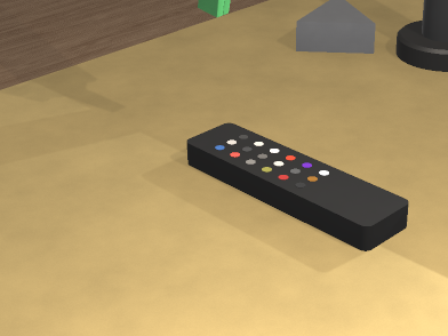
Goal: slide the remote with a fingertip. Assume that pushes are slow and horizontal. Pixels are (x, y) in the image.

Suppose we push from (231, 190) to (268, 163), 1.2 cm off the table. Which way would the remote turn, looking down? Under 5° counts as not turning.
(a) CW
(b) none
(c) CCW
a
